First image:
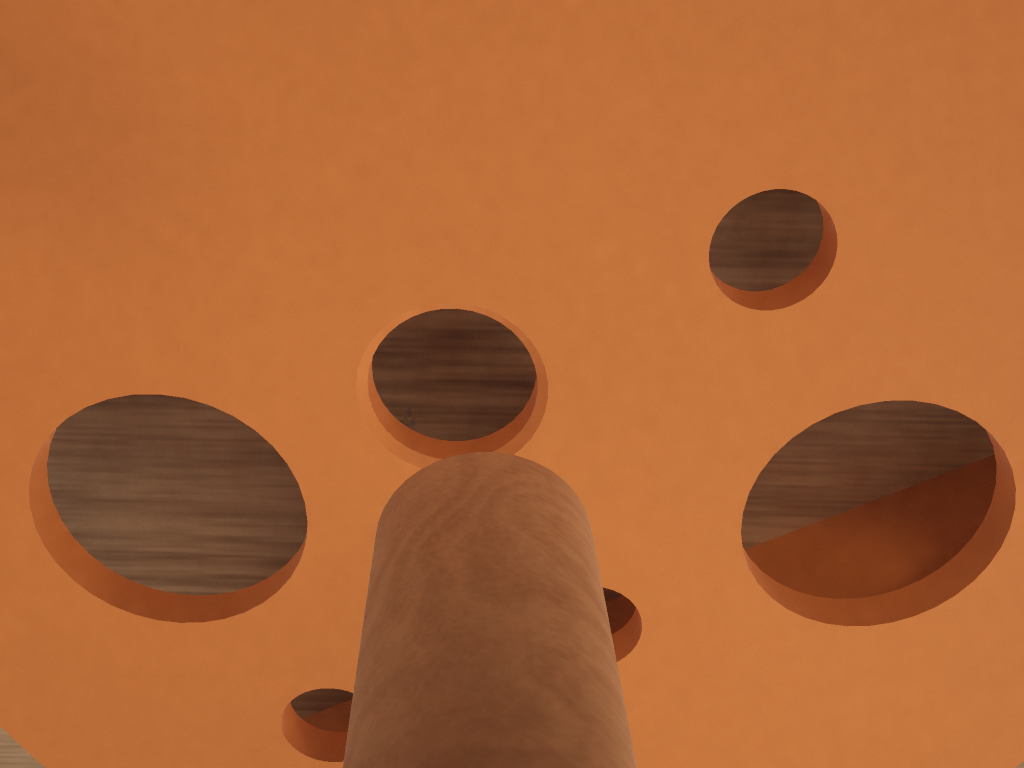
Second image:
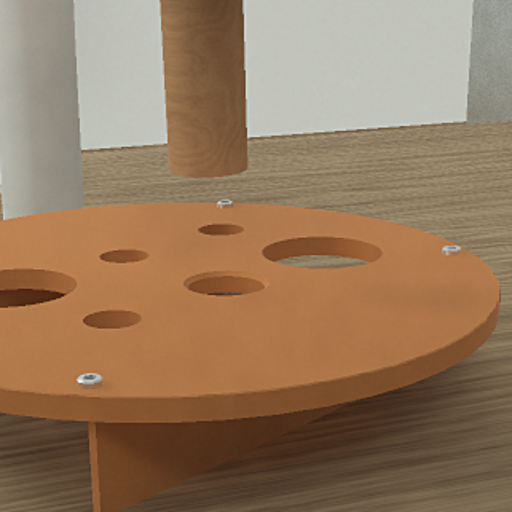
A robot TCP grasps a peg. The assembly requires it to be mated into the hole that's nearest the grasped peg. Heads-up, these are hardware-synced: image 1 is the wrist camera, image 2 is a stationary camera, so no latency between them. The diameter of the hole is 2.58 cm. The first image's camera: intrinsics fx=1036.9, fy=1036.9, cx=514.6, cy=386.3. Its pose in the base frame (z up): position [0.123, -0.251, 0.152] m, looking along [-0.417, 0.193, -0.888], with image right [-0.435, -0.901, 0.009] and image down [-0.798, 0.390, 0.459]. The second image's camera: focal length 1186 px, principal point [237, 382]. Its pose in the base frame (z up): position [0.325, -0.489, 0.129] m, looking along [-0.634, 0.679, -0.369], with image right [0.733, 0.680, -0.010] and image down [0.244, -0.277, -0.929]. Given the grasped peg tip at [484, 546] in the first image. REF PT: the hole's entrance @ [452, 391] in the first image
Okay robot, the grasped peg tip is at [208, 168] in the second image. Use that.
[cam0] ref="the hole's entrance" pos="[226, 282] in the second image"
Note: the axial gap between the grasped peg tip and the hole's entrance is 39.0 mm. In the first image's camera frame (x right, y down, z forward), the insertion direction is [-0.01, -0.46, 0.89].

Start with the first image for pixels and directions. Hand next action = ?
Move the peg 5.5 mm left. Then guide it straight in.
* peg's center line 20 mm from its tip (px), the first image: [487, 661]
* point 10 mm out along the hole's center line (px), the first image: [449, 424]
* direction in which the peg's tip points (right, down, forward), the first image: [-0.04, -0.44, 0.90]
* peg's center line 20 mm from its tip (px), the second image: [206, 105]
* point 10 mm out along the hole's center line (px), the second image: [225, 253]
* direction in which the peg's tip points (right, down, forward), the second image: [0.03, 0.92, 0.40]
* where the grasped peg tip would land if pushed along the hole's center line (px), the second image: [210, 284]
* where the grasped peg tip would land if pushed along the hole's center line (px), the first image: [488, 391]
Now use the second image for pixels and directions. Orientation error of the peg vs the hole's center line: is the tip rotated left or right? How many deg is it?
1° right
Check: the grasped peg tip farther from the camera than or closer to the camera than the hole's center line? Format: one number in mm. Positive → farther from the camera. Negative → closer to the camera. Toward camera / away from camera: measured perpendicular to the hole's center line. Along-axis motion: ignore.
-1.9
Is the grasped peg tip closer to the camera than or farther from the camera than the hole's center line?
closer
